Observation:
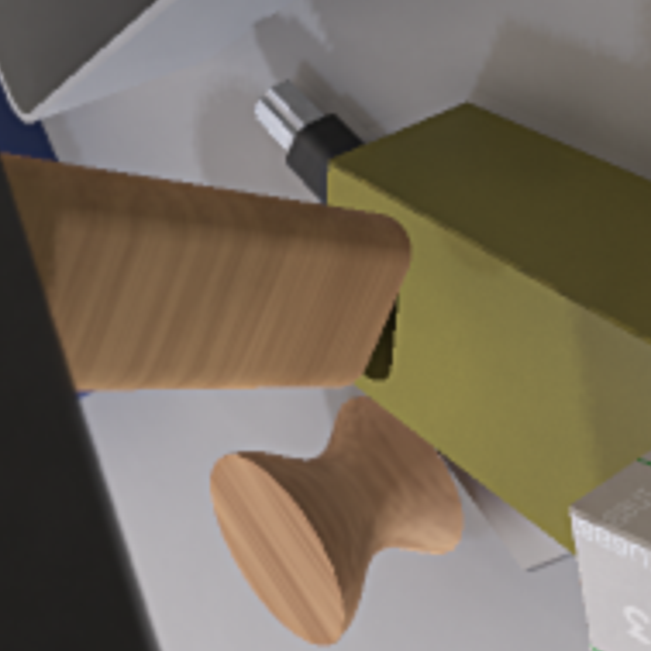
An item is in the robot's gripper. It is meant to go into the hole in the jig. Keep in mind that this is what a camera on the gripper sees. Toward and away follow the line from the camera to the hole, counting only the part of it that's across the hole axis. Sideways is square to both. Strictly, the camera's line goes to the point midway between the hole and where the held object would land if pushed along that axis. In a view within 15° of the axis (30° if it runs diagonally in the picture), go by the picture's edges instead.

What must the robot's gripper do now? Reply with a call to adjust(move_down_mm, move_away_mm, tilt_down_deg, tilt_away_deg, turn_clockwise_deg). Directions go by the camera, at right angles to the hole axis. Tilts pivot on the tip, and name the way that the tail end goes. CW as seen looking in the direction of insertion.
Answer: adjust(2.8, 26.9, 17, 24, 2)
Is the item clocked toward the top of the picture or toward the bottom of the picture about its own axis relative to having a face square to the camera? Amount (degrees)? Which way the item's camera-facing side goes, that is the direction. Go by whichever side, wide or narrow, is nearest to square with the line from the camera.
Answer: down, 25 degrees
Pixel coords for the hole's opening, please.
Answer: (368, 314)
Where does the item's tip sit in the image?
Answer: (360, 300)
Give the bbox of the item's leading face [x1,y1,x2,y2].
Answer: [315, 221, 408, 378]
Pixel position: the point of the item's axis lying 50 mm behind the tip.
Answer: (152, 286)
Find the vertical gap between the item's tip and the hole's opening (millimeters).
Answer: 19.4 mm
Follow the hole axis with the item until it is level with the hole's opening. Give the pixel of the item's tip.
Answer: (440, 260)
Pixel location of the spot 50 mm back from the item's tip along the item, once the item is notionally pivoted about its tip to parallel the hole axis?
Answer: (117, 423)
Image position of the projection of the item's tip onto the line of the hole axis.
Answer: (294, 352)
